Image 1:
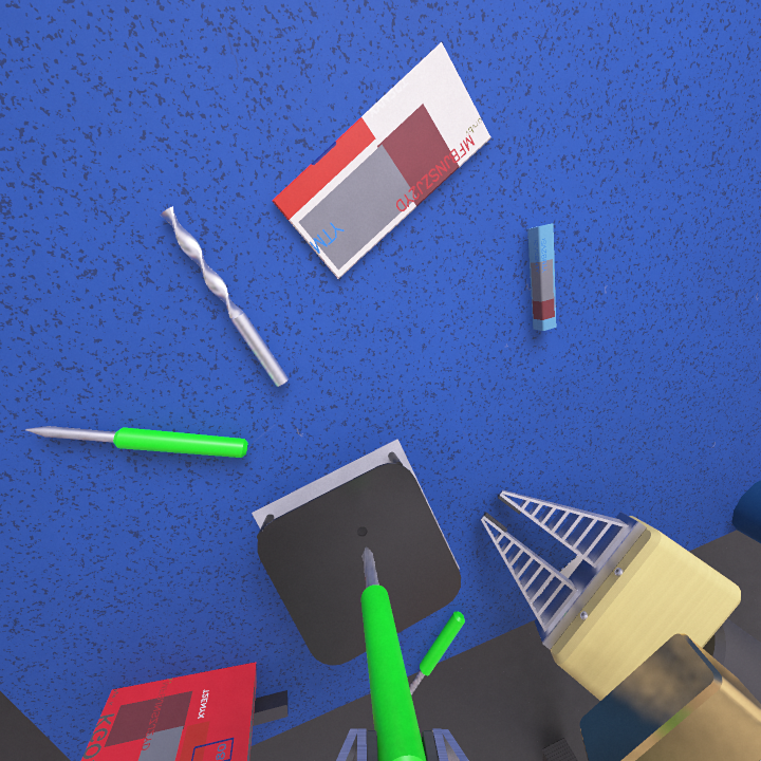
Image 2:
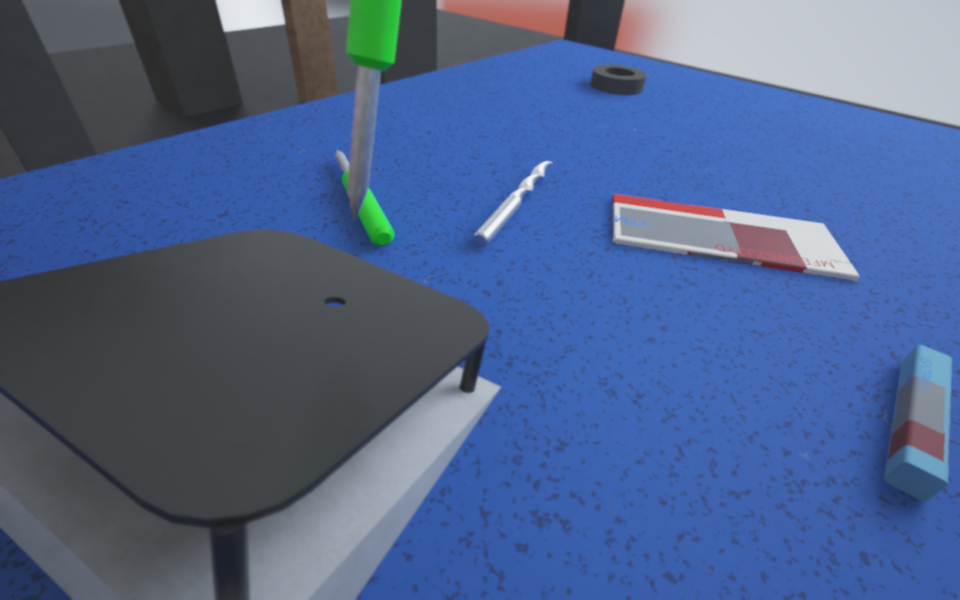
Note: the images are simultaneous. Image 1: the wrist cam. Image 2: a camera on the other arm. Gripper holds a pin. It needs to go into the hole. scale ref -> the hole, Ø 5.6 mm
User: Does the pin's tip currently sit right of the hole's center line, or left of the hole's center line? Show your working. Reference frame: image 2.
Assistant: Tip at [354, 219], hole at [335, 301]
Gap along the axis ≈ 23.0 mm
Pushed straight in, it lands at [348, 300]
Its miss has a component of 12.8 px right
Scale that way ≈ 3.88 px/mm
Offset = 12.8 / 3.88 = 3.3 mm
Answer: right
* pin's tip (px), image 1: [366, 547]
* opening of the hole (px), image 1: [362, 531]
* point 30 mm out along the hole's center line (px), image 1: [367, 563]
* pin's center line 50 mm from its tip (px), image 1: [379, 625]
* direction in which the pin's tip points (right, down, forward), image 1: [-0.13, -0.03, 0.99]
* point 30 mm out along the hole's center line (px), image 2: [342, 191]
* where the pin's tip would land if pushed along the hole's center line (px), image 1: [362, 525]
